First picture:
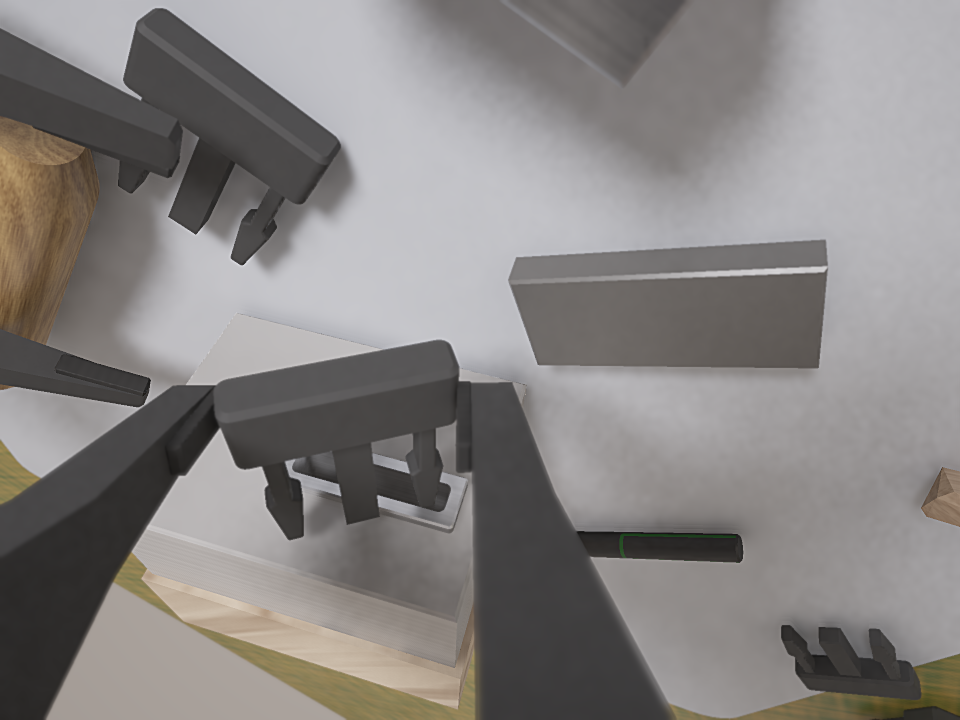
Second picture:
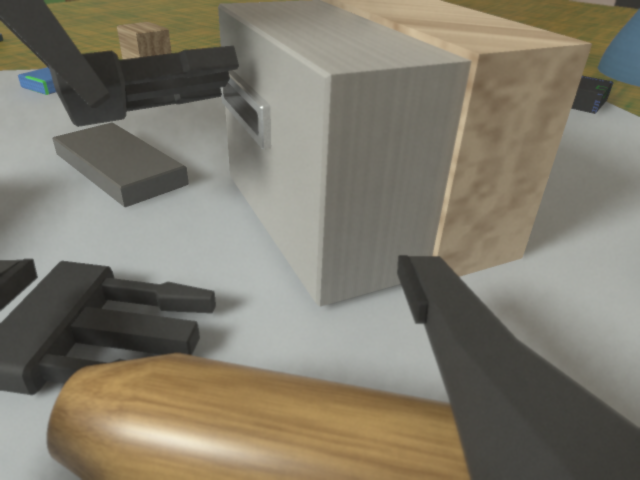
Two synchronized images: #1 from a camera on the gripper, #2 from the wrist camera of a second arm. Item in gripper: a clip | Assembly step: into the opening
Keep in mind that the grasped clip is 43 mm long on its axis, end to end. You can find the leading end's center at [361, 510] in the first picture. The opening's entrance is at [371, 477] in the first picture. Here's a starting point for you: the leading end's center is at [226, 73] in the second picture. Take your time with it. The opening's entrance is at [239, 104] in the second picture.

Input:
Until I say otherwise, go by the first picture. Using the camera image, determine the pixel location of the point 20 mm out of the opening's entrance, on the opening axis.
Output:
[361, 426]
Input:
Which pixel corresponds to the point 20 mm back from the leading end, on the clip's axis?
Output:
[352, 455]
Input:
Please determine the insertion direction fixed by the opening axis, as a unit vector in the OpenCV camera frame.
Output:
[-0.04, 0.62, 0.78]
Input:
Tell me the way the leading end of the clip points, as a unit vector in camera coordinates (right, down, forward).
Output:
[-0.06, 0.66, 0.75]
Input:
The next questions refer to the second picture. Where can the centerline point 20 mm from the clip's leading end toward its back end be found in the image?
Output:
[153, 84]
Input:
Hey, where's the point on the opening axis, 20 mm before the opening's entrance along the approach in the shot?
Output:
[168, 112]
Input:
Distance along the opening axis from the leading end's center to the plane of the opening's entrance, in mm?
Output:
3 mm
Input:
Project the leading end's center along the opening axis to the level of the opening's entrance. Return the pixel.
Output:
[235, 72]
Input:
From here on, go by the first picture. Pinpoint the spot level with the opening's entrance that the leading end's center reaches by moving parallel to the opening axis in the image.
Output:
[362, 516]
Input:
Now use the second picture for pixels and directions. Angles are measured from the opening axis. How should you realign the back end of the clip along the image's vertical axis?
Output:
Tilt it up
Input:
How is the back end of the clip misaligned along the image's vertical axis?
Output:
Tilted down
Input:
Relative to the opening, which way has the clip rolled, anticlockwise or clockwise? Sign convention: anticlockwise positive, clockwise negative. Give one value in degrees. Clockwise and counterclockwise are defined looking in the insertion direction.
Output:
32.9
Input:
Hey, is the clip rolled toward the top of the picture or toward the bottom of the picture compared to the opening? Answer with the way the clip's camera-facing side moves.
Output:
up
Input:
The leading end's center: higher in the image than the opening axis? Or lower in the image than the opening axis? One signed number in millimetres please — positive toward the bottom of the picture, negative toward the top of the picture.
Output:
-9
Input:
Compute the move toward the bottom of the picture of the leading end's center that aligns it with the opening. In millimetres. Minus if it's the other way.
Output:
9
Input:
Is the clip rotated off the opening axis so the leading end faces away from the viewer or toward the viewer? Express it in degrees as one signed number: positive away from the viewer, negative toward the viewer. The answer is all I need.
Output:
-1.0
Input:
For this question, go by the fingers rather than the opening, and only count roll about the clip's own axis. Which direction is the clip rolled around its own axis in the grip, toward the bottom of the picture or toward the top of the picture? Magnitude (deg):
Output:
16.3 degrees up
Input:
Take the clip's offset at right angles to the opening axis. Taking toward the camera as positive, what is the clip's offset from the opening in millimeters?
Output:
1 mm
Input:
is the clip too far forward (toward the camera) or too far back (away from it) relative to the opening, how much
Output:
too far forward, 1 mm
